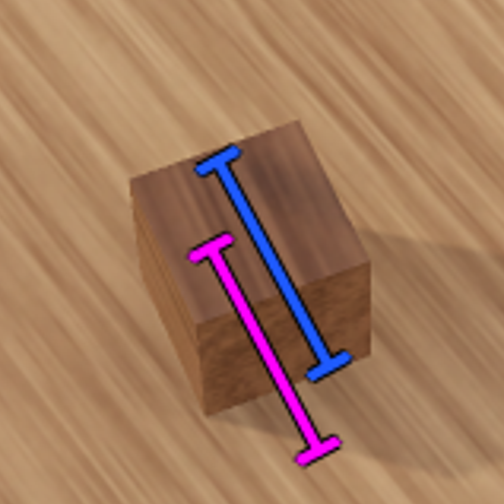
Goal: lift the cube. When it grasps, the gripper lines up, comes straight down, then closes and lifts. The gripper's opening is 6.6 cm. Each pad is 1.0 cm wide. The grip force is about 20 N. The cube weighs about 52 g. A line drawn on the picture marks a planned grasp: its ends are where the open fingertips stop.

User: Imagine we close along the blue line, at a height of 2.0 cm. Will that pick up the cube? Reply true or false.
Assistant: true
